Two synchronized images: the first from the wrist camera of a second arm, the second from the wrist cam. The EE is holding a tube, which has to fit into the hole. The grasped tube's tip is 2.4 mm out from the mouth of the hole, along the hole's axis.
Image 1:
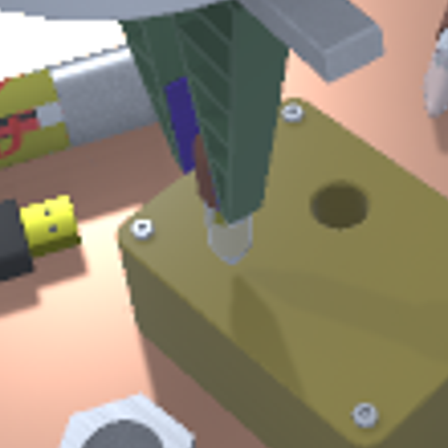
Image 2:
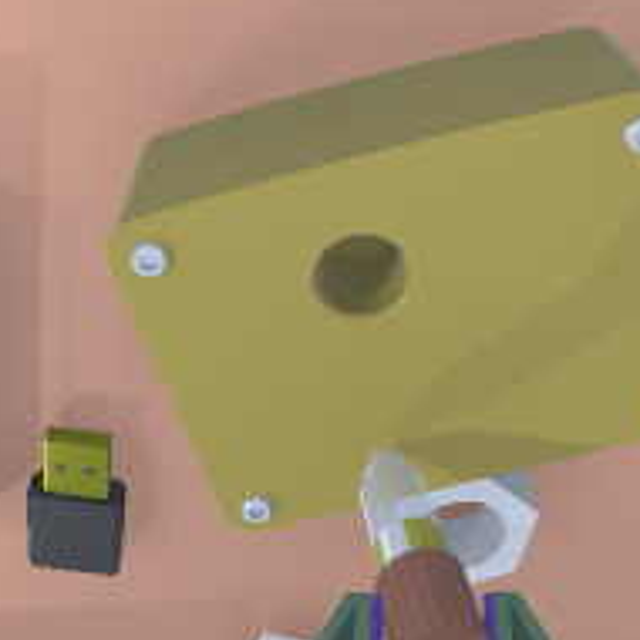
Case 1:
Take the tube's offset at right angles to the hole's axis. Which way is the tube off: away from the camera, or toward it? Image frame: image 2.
away

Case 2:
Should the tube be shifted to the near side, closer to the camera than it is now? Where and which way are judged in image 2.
Yes

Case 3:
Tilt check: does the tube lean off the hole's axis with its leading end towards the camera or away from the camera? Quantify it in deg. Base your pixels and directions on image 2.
1° towards

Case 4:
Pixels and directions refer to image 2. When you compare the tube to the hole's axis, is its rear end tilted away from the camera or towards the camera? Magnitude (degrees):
1° away

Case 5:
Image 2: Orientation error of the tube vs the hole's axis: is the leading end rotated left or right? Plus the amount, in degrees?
6° left

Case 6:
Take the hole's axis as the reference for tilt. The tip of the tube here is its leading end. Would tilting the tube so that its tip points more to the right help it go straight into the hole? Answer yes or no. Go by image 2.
yes
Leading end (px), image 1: (232, 260)
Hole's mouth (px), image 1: (340, 204)
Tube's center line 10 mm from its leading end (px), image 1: (230, 232)
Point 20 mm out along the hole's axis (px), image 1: (335, 139)
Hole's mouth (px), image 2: (363, 278)
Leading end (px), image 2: (380, 452)
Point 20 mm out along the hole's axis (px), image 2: (374, 364)
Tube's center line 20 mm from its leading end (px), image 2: (410, 549)
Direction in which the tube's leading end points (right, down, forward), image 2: [-0.20, -0.60, 0.77]
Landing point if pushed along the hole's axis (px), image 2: (379, 442)
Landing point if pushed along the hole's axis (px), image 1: (233, 267)
